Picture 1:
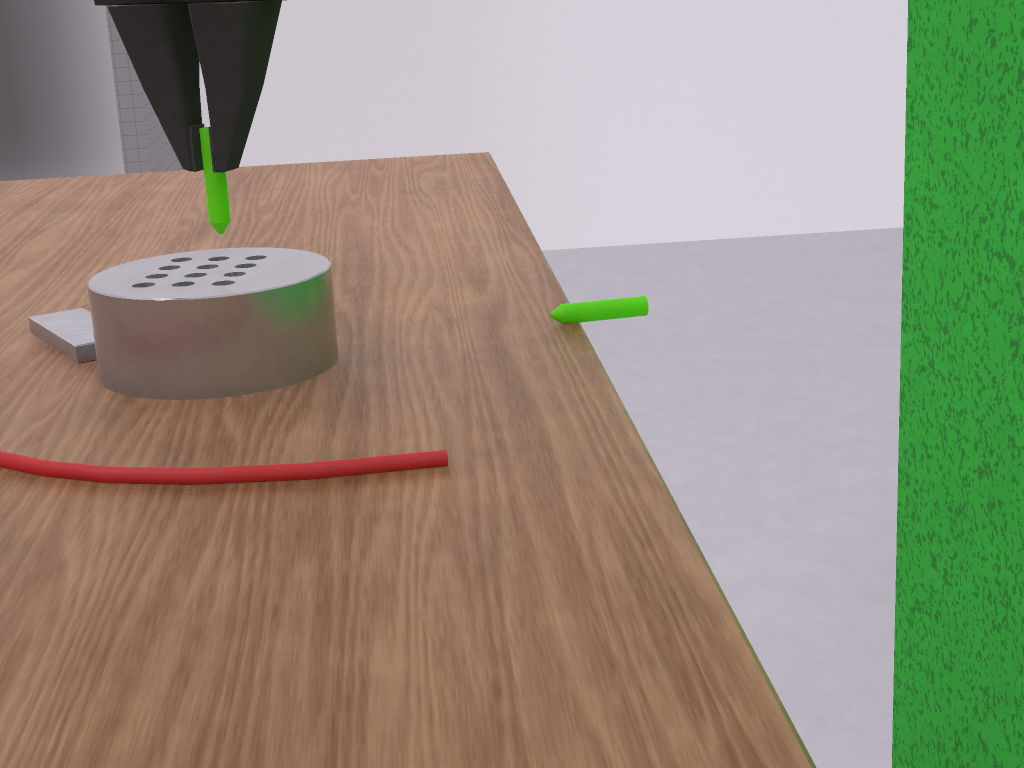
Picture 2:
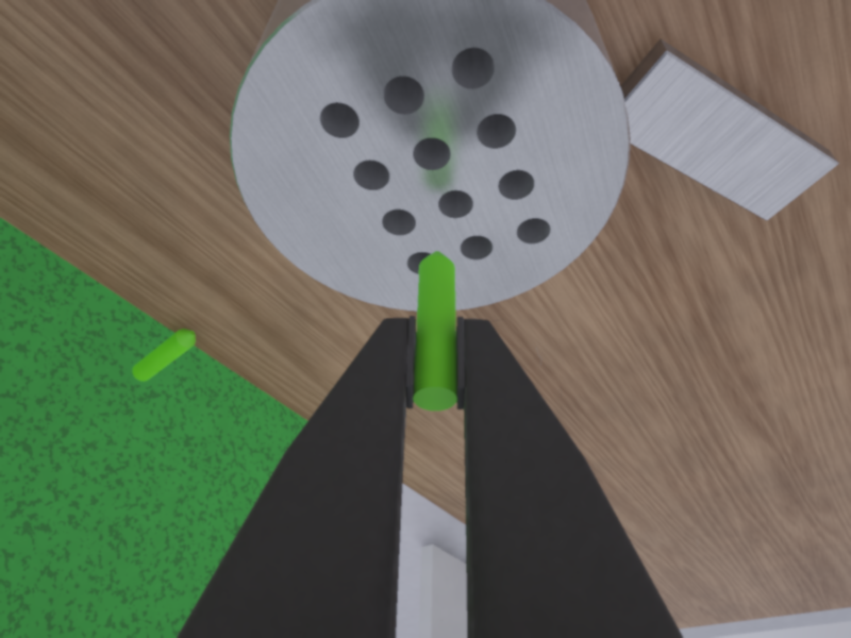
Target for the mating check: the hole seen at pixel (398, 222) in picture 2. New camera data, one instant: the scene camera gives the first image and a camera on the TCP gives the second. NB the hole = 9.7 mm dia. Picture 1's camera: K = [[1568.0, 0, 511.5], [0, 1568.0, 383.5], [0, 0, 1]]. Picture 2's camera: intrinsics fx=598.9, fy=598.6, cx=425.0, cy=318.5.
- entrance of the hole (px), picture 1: x=245, y=265
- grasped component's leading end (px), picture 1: x=221, y=233
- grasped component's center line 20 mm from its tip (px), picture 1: x=216, y=188
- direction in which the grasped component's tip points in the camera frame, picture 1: [0.05, 0.96, 0.28]
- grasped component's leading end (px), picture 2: x=437, y=253
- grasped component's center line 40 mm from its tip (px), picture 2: x=435, y=376
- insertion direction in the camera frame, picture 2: [0.02, -0.75, 0.66]
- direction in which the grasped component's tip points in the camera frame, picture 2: [0.02, -0.75, 0.66]
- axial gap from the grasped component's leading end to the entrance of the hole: 13.9 mm
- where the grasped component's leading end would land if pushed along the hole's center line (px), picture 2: x=437, y=220
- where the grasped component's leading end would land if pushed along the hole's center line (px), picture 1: x=224, y=264
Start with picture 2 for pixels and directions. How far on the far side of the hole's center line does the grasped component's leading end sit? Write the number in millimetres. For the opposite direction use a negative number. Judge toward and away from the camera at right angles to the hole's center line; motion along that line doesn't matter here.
-1.6
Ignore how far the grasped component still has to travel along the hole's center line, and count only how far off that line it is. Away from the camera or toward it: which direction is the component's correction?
Away from the camera.
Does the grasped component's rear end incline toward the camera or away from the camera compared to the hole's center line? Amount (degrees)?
0°
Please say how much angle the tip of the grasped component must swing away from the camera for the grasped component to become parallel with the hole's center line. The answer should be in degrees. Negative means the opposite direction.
0
